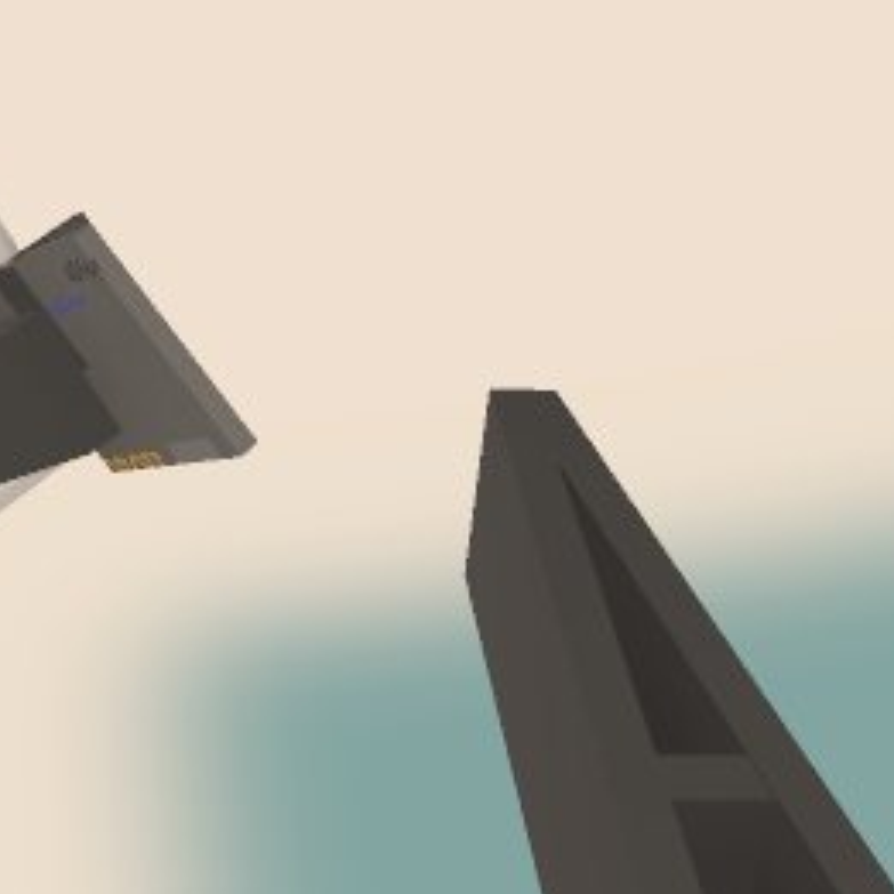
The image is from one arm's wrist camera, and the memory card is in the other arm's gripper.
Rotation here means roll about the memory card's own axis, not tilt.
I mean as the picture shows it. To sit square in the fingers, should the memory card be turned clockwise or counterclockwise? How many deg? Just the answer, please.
4° clockwise
